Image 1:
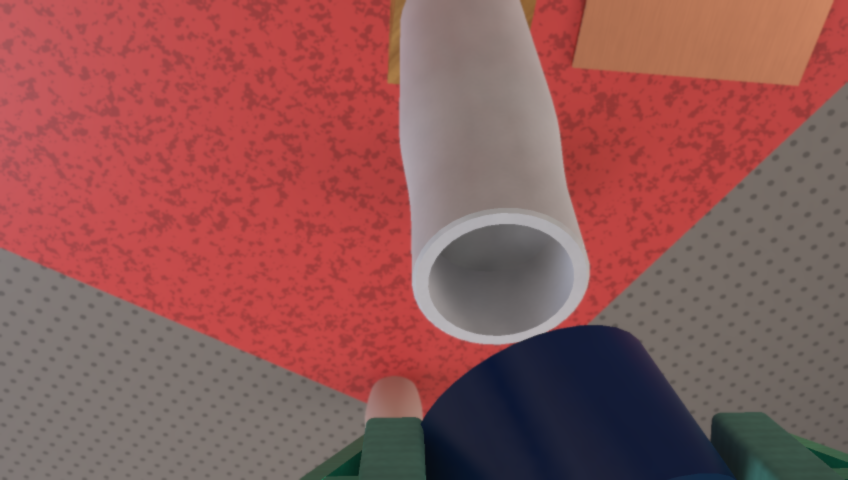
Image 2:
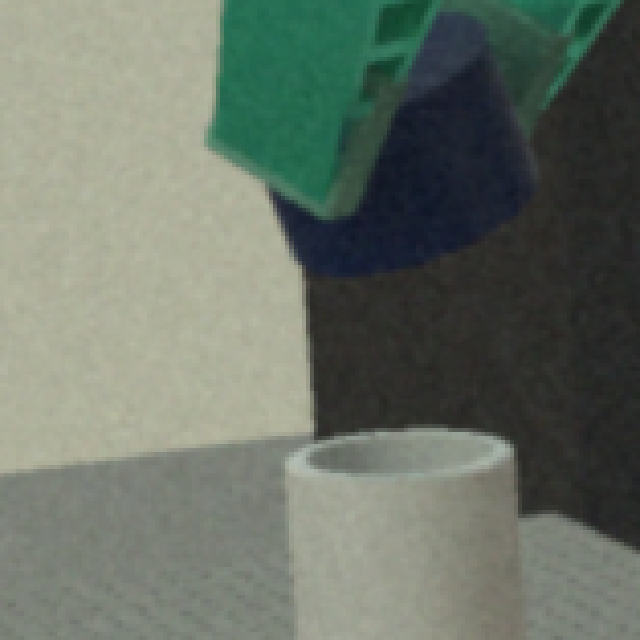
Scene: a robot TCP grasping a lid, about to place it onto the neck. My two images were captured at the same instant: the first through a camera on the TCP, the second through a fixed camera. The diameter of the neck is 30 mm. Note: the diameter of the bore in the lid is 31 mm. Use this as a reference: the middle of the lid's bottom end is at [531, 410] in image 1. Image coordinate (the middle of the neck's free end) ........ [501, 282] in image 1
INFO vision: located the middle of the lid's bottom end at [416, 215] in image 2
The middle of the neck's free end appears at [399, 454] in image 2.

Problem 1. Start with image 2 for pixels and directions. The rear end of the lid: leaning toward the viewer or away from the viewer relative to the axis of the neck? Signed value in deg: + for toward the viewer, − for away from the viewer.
+13
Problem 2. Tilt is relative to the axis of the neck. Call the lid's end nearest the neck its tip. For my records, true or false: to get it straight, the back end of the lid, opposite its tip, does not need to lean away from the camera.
False
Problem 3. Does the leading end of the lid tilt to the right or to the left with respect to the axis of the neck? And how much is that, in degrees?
16 deg right
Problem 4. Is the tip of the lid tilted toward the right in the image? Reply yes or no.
yes
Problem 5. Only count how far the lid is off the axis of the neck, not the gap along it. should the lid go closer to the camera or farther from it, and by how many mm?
farther from the camera, 3.1 mm
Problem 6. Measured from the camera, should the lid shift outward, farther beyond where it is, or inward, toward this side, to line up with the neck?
Outward
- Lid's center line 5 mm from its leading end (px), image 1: [548, 442]
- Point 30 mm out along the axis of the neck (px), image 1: [522, 423]
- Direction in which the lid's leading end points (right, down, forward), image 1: [-0.34, -0.66, 0.67]
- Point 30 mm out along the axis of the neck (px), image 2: [384, 230]
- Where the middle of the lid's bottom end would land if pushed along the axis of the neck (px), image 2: [432, 457]
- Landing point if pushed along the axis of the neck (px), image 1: [506, 258]
